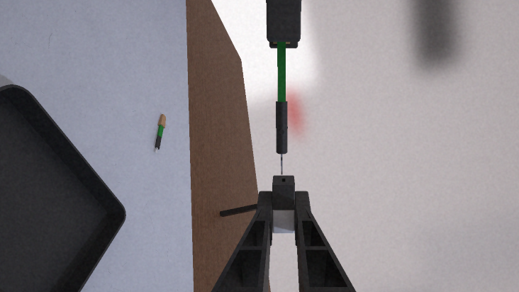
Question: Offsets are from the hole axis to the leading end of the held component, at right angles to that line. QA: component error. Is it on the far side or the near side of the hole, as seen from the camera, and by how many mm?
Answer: Far side, 7.6 mm
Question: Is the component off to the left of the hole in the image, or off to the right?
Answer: It's off to the left.
